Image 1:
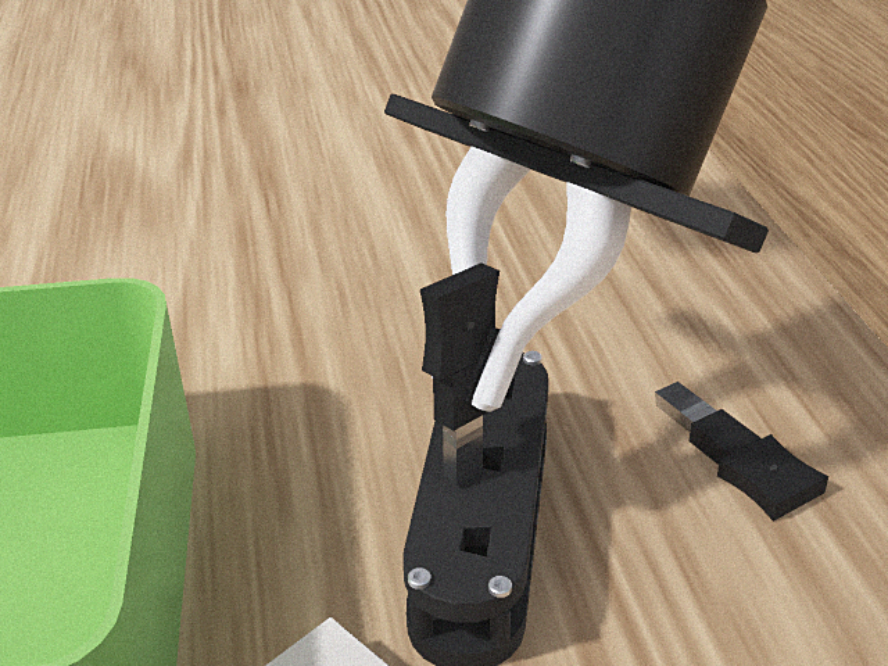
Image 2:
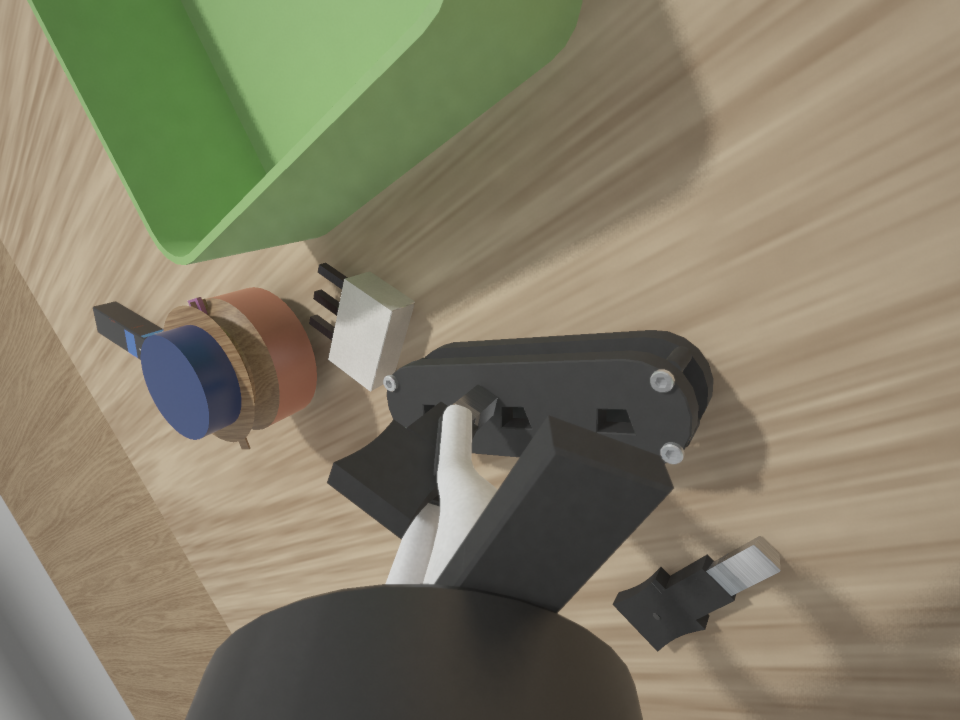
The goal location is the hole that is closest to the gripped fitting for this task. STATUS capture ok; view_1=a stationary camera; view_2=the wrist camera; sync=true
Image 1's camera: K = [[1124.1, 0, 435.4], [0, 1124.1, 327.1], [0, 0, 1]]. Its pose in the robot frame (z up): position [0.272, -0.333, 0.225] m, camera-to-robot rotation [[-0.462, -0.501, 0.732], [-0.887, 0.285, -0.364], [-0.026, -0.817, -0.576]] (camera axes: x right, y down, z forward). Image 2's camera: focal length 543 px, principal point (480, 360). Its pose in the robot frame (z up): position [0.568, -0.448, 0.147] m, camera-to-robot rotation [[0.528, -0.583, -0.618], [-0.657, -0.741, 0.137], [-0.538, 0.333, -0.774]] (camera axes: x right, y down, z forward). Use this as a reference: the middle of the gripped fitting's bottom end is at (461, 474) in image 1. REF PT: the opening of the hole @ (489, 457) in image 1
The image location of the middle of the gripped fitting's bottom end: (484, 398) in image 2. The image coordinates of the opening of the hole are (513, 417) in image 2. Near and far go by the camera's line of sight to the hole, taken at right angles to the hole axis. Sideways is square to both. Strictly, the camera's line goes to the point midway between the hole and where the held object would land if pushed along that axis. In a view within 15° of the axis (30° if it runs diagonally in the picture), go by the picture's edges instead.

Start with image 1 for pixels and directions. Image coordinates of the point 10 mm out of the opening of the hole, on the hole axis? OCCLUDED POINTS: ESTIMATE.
(489, 428)
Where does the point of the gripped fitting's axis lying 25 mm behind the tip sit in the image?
(461, 392)
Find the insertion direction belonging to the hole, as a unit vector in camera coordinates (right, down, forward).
[0.03, 0.82, 0.58]
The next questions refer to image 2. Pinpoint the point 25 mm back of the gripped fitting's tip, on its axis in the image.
(442, 435)
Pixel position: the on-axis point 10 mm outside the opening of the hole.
(496, 433)
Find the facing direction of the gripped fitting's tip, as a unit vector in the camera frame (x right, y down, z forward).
[0.44, -0.32, 0.84]
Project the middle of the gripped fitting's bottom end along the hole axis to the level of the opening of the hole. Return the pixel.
(485, 397)
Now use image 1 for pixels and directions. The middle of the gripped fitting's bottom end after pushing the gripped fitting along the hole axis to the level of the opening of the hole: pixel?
(461, 476)
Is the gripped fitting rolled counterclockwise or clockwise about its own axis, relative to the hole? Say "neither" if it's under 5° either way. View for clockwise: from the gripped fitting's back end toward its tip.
Clockwise
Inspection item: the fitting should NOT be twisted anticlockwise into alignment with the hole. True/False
False
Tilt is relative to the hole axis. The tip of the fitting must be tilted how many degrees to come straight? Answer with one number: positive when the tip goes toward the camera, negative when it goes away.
-7°
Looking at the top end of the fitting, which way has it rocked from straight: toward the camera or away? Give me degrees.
Away from the camera, 7°
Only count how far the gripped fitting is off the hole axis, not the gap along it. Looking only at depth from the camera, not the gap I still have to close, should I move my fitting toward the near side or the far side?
Toward the far side.
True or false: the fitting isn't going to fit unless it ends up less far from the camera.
False
